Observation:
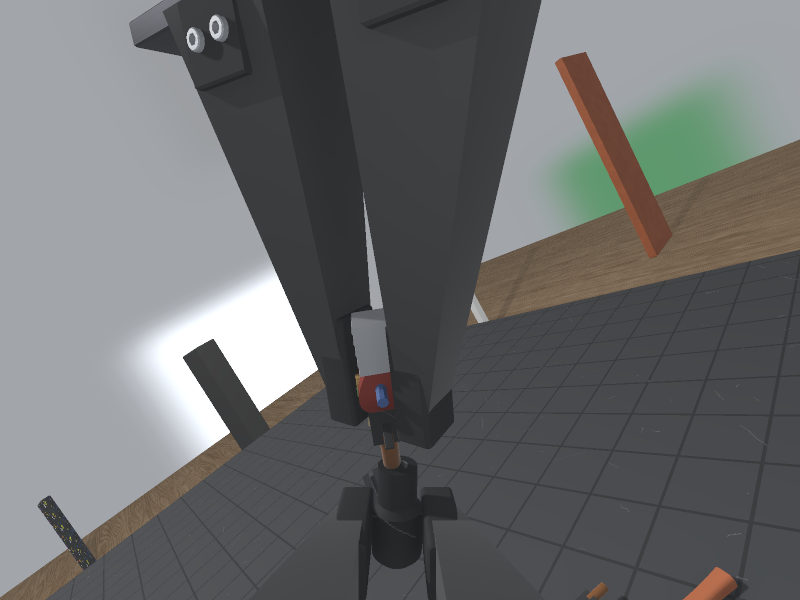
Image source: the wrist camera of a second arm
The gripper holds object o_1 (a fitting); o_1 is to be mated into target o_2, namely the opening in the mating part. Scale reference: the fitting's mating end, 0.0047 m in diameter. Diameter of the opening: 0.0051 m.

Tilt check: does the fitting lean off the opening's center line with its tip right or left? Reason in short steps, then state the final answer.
Tip at (392, 462)
30 mm back along its center line: (377, 369)
If it were straight, that would be at (393, 351)
The difference has a component of 14.2 px left
At about 4.03 px/mm, that's 14.2 / 4.03 = 3.5 mm
Its back end leans asin(3.5 / 30) = 7° that way, so its tip points right
Answer: Right
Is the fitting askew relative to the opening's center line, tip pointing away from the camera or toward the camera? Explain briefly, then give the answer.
If it were straight, the fitting would be seen about 62° from end-on
It's seen about 43° from end-on
Its back end leans 62 - 43 = 19° toward the camera, so its tip points away from the camera
Answer: Away
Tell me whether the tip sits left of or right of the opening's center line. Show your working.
Tip at (392, 462), opening at (397, 464)
Gap along the axis ≈ 0.9 mm
Pushed straight in, it lands at (392, 465)
Its miss has a component of 5.5 px left
Scale that way ≈ 3.74 px/mm
Offset = 5.5 / 3.74 = 1.5 mm
Answer: Left
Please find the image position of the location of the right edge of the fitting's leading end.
(400, 461)
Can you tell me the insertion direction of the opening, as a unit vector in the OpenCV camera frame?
[-0.01, 1.00, 0.09]
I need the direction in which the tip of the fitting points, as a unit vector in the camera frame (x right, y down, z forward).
[0.11, 0.90, 0.42]
